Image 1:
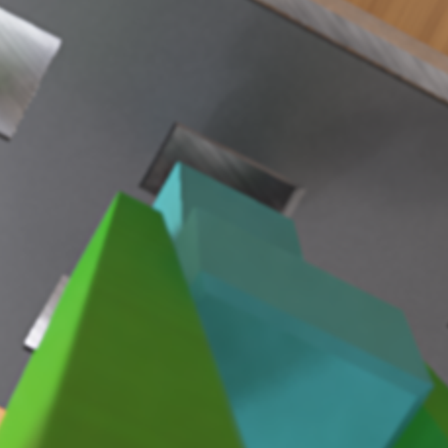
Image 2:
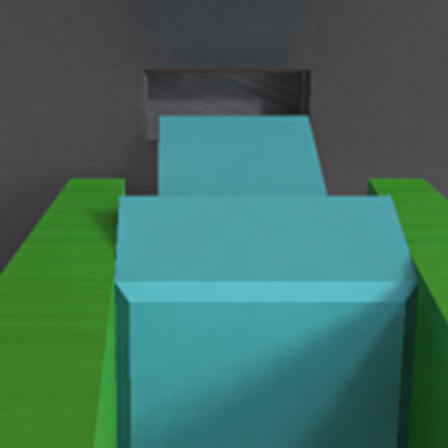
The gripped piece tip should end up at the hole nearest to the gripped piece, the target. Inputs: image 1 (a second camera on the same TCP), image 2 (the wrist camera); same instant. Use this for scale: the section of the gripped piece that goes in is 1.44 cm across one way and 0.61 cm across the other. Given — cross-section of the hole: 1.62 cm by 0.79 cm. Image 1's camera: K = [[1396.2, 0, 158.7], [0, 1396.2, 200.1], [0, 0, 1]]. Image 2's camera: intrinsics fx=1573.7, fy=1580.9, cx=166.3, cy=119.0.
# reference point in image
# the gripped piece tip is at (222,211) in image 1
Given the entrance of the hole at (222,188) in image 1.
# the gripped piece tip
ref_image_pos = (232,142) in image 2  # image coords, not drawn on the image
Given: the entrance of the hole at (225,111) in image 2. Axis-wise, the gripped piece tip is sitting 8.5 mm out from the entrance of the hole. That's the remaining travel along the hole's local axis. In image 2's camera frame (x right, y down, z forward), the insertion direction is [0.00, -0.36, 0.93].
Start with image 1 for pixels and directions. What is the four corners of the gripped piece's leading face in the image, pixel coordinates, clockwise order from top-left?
(181,168), (283,220), (263,254), (161,203)
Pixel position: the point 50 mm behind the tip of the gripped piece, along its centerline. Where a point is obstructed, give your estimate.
(252,435)
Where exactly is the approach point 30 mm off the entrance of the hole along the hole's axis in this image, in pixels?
(237,290)
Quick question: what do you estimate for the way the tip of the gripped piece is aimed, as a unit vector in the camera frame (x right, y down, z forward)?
[0.00, -0.34, 0.94]
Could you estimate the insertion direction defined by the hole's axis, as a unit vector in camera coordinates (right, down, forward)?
[-0.01, -0.34, 0.94]
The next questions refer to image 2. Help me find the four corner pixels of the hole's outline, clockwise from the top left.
(146,75), (305,75), (302,146), (146,146)
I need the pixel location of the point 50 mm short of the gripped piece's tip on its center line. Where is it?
(263,415)
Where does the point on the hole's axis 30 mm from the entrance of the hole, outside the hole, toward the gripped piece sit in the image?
(237,236)
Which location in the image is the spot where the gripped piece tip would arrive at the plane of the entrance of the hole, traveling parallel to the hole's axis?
(229,111)
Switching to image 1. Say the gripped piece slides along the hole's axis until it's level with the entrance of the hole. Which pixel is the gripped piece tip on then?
(219,186)
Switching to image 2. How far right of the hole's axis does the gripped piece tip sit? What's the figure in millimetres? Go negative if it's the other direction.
0.4
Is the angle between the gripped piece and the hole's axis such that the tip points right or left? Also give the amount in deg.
0°
